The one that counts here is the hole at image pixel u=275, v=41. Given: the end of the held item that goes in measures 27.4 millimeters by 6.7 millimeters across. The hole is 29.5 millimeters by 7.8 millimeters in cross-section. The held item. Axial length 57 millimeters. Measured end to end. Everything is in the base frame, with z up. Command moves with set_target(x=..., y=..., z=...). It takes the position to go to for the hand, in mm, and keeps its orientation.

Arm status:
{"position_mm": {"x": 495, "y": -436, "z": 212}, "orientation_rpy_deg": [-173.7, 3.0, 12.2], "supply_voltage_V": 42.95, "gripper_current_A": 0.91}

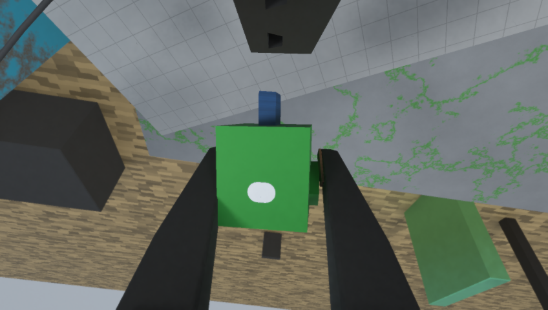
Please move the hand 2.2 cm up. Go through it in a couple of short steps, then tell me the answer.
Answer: Now at {"x": 495, "y": -436, "z": 212}
Move by {"x": 0, "y": 0, "z": 22}
x: 495 + 0 = 495
y: -436 + 0 = -436
z: 212 + 22 = 234
Answer: set_target(x=495, y=-436, z=234)

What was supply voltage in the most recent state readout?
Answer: 42.95 V
